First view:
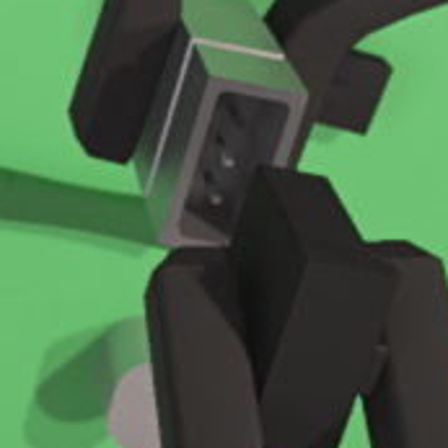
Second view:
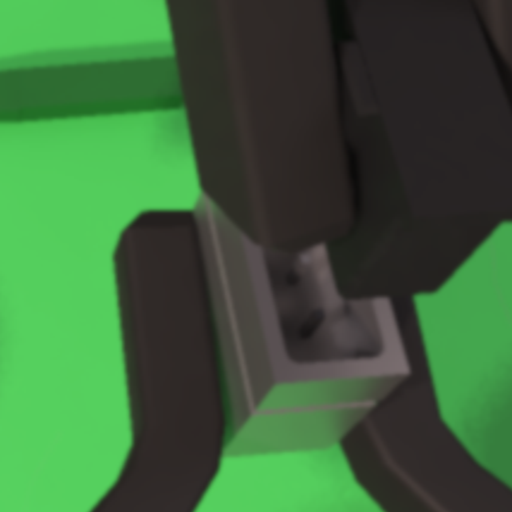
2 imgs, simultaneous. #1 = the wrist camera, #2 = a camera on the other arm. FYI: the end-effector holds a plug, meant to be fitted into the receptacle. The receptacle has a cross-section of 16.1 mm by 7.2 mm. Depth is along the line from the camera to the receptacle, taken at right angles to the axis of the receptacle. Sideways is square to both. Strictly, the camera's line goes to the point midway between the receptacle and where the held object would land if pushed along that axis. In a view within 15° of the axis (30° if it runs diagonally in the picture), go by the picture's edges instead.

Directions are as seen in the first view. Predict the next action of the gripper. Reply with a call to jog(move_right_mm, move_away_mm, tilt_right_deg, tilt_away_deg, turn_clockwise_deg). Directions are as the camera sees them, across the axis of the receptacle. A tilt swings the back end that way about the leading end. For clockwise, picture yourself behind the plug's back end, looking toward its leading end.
jog(-0.1, 0.1, 0, 0, 0)
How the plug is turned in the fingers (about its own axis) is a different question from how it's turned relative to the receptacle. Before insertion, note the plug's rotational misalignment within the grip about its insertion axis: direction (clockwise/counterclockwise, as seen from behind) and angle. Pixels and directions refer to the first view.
Clockwise, 14°
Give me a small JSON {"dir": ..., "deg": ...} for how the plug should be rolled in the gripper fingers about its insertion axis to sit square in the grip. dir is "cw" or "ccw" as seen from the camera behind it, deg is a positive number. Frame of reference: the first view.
{"dir": "ccw", "deg": 14}
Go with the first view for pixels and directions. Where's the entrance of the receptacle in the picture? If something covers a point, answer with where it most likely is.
(232, 170)
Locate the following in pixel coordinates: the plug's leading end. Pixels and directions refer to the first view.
(267, 245)
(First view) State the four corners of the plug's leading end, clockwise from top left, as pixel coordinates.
(255, 160), (330, 175), (278, 327), (206, 314)
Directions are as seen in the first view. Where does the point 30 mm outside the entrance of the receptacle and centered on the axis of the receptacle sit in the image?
(318, 360)
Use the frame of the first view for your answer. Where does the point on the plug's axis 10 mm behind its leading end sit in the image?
(297, 312)
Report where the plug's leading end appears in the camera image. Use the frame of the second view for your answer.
(356, 183)
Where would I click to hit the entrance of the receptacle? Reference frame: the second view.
(310, 252)
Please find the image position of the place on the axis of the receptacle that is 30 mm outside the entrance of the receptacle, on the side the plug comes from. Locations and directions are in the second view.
(428, 71)
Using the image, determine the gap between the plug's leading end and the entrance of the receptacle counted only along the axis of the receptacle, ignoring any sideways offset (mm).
13.7
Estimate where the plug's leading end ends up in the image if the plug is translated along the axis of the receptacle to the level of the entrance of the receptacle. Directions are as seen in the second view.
(310, 253)
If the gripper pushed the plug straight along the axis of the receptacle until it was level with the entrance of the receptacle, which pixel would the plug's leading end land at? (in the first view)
(232, 169)
